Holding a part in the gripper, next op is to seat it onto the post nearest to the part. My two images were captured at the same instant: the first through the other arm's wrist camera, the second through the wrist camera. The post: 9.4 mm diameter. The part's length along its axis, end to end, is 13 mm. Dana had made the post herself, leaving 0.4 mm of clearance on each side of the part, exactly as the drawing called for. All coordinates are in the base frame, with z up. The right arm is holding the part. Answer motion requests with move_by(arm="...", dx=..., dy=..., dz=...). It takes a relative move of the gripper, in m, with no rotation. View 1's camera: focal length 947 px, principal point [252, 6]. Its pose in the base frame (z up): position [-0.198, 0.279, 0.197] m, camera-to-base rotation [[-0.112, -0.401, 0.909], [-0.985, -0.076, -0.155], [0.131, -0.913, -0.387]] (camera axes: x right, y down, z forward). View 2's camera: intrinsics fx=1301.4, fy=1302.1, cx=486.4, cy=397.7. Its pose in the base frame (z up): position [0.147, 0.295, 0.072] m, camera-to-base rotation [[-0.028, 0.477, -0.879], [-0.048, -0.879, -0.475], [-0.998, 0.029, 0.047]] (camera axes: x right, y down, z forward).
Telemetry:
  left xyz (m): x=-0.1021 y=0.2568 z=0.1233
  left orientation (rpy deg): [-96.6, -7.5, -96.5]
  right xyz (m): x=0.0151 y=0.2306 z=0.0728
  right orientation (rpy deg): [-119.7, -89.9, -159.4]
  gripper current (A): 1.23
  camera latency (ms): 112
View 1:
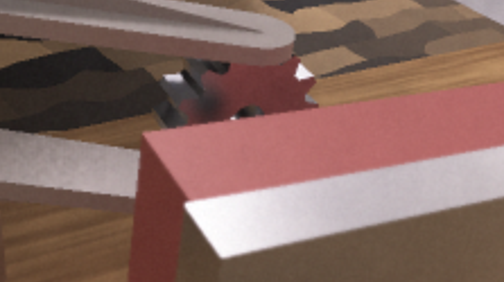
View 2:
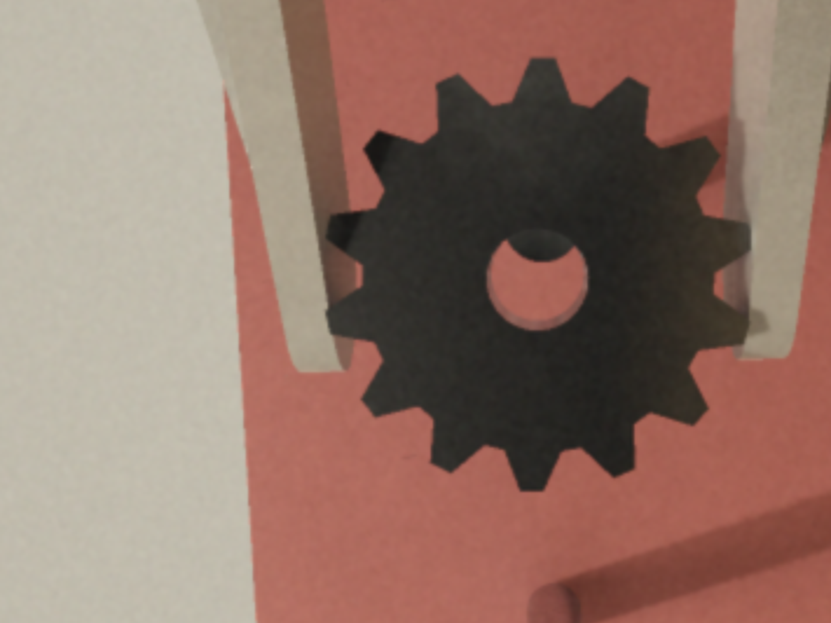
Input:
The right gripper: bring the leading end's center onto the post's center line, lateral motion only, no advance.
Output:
move_by(arm="right", dx=-0.0019, dy=0.0051, dz=-0.0007)
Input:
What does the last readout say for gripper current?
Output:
1.23 A
